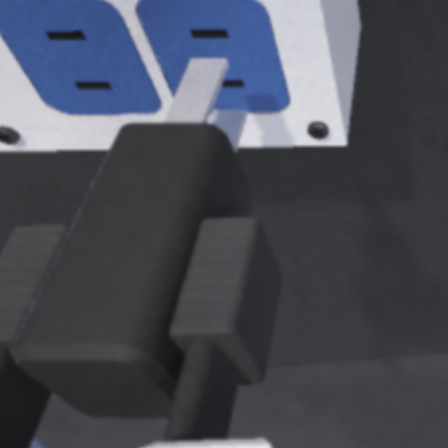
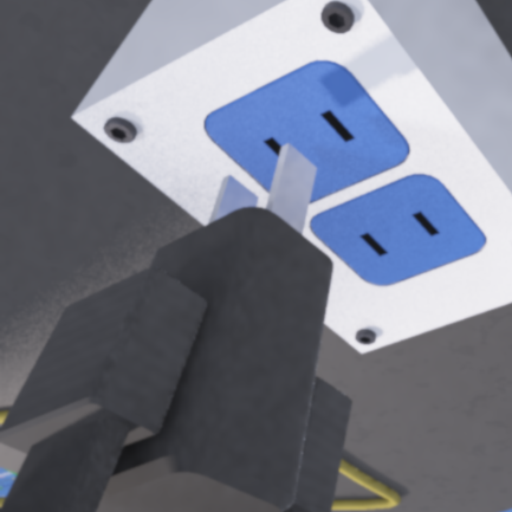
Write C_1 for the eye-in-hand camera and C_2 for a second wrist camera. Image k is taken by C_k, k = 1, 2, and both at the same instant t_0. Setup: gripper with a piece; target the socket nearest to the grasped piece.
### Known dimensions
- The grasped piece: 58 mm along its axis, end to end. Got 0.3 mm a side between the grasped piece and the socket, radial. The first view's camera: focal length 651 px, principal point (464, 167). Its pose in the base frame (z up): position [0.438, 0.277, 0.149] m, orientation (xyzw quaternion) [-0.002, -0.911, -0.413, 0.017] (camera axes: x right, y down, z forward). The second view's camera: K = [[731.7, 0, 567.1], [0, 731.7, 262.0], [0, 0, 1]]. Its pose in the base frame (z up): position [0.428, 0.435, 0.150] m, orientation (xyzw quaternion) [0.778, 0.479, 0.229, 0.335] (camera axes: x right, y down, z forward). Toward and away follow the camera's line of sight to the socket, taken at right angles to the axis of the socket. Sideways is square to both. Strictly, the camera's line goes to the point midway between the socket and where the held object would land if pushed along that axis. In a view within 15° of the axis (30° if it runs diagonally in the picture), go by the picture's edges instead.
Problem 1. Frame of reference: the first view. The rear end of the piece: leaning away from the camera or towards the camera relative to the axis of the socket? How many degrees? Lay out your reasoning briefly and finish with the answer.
If it were straight, the piece would be seen about 45° from end-on
It's seen about 47° from end-on
Its rear end leans 47 - 45 = 2° away from the camera, so its tip points towards the camera
=> away, 2°

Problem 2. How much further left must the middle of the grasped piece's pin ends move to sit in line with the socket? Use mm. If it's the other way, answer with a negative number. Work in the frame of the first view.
2.0

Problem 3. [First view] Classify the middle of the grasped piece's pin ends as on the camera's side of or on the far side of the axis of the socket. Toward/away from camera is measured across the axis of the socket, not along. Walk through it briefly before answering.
The first view: tip at (221, 86), socket at (218, 59)
The second view: tip at (270, 171), socket at (309, 139)
Let g be the gap along the axis, d the offset away from the first view's camera, and s the offset to the right in the first view
s ≈ 2.0 mm
In the first view it looks 4.6 mm out along the axis: 0.68 g + 0.74 d - 0.01 s = 4.6
In the second view it looks 7.0 mm out along the axis: 0.66 g - 0.33 d - 0.68 s = 7.0
Solving: g = 10.8 mm, d = -3.7 mm
=> camera's side

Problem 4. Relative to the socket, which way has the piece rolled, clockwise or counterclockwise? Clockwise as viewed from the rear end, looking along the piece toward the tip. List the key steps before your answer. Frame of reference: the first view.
Across its tip, its midline runs from (204, 86) to (238, 86)
Matched to the socket, that would run from (204, 86) to (238, 87)
So it's rolled about 2° counterclockwise
=> counterclockwise

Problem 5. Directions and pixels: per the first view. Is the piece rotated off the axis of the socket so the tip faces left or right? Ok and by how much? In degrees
right, 2°
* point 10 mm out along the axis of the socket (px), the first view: (207, 93)
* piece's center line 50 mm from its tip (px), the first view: (128, 337)
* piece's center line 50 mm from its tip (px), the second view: (194, 451)
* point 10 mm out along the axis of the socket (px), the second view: (297, 177)
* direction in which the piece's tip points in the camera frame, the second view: [-0.08, -0.76, 0.64]
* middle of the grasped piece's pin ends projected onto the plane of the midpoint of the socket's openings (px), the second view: (285, 130)
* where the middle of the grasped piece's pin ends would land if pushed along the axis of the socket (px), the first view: (233, 50)
